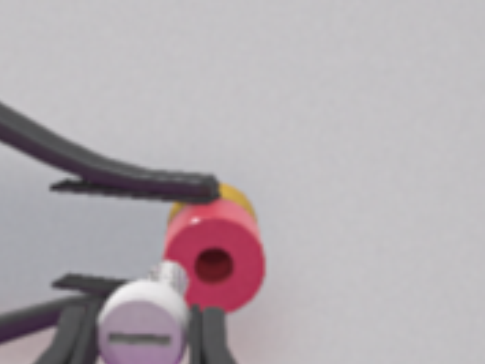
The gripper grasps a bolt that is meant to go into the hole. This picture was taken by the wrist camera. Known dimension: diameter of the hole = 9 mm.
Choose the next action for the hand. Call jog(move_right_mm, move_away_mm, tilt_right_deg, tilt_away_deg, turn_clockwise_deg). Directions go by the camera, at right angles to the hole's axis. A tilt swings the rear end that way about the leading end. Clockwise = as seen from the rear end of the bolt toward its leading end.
jog(9.5, 5.3, 6, 0, 0)
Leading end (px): [167, 280]
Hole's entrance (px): [214, 266]
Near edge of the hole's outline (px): [214, 247]
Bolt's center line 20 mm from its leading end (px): [151, 314]
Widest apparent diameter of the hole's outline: 41 px
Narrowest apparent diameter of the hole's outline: 39 px
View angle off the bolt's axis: 19°
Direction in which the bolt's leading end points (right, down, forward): [0.12, -0.18, 0.98]
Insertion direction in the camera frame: [0.01, -0.18, 0.98]
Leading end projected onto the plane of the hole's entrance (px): [171, 242]
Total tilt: 6°
